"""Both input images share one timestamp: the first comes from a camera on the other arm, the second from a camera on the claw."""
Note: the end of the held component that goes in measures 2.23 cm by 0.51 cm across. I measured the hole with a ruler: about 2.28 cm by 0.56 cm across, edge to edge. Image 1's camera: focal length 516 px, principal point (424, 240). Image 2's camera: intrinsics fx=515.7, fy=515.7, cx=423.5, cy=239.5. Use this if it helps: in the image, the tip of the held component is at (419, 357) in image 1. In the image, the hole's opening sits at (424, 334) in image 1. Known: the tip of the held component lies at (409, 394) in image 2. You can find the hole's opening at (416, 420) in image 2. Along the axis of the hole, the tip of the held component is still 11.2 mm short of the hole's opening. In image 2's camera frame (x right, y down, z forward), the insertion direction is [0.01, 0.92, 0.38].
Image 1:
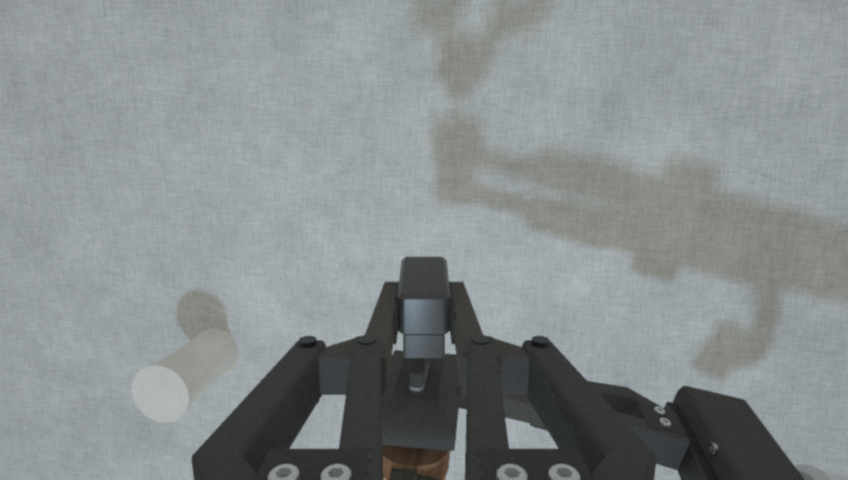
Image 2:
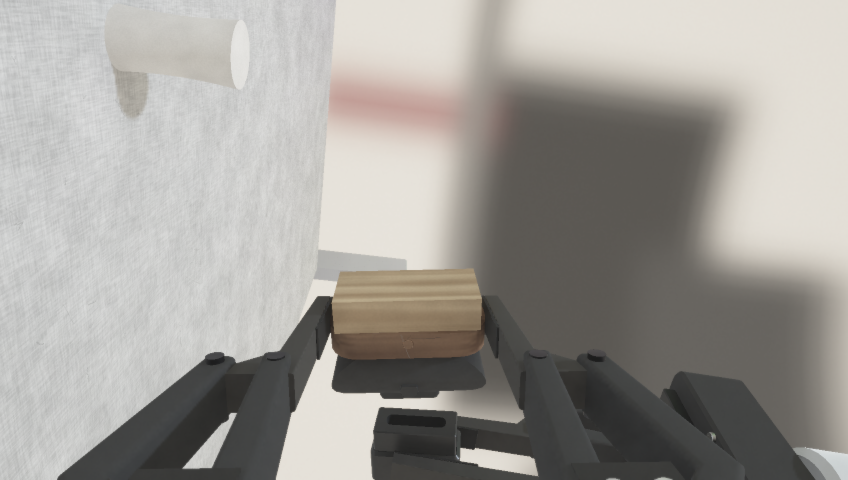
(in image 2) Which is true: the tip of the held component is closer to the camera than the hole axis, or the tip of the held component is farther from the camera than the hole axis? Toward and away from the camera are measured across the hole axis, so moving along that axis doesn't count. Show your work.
Image 2: tip at (409, 394), hole at (416, 420)
Image 1: tip at (419, 357), hole at (424, 334)
Let g be the gap along the axis, d the offset away from image 2's camera, and s the offset to the right in image 2
s ≈ -2.2 mm
In image 2 it looks 9.6 mm out along the axis: 0.74 g + 0.67 d = 9.6
In image 1 it looks -1.6 mm across the axis (right is positive): -0.99 d - 0.13 s = -1.6
Solving: g = 11.2 mm, d = 1.9 mm
So: farther
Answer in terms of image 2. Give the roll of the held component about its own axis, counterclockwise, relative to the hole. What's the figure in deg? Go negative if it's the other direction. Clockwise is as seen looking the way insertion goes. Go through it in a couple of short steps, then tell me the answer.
Across its tip, its midline runs from (381, 395) to (437, 393)
Matched to the hole, that would run from (382, 392) to (437, 395)
So it's rolled about 7° counterclockwise
So: +7
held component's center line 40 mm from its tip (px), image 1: (420, 443)
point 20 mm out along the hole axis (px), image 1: (424, 381)
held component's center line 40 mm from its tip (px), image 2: (407, 301)
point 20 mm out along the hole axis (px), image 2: (415, 377)
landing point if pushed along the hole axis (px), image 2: (410, 417)
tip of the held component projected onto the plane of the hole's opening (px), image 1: (419, 331)
